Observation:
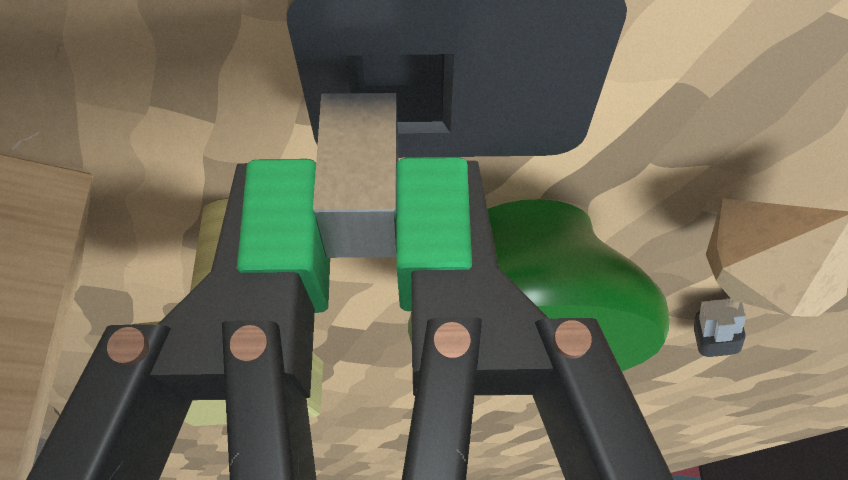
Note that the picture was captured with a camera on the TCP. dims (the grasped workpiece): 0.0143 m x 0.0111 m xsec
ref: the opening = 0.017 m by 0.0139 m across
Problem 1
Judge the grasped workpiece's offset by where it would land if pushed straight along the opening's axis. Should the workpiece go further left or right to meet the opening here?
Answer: right
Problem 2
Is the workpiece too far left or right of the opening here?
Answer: left
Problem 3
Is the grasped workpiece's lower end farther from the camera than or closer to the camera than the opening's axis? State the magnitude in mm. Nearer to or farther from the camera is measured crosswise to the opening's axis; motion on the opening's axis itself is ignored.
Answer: Closer, 1.7 mm
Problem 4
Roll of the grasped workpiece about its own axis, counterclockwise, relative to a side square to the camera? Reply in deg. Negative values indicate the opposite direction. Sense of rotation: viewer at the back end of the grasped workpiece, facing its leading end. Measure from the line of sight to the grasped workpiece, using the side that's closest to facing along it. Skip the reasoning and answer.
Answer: 5
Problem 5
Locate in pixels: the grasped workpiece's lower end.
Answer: (362, 121)
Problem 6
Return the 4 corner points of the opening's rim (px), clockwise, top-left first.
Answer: (355, 61), (444, 60), (442, 128), (363, 129)
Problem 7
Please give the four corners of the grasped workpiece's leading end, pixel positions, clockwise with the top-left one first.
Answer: (321, 92), (396, 91), (398, 147), (332, 148)
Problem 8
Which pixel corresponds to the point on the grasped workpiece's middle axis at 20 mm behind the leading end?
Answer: (358, 232)
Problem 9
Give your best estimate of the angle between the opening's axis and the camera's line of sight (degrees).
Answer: 50°
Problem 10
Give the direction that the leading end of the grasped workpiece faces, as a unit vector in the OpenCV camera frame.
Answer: [-0.01, -0.88, 0.48]
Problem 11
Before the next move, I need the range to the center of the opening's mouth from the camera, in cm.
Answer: 11.7 cm
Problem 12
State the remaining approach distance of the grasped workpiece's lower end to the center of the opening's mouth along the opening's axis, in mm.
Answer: 6.7 mm
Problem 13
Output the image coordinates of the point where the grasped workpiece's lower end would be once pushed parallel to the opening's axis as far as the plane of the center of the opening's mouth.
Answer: (363, 89)
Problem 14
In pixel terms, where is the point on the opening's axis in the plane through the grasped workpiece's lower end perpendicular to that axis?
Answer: (401, 129)
